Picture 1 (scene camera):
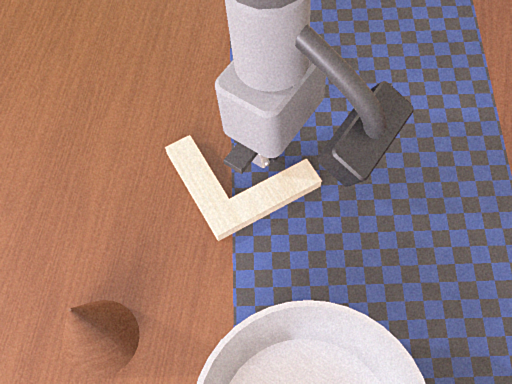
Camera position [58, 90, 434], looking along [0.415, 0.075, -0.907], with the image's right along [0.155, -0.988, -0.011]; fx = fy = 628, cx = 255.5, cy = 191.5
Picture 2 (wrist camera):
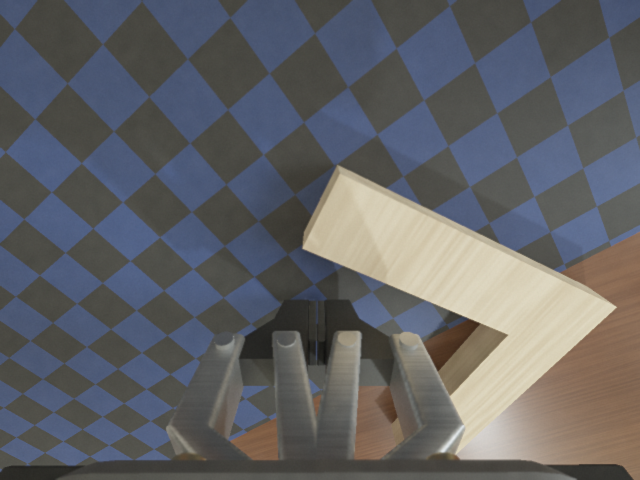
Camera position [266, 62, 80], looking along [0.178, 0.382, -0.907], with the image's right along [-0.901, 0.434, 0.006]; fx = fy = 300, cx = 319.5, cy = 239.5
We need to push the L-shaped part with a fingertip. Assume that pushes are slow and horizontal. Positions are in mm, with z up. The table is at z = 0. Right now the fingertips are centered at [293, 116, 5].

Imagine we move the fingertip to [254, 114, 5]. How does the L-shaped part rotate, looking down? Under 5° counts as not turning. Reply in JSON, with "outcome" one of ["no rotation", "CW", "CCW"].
{"outcome": "CW"}
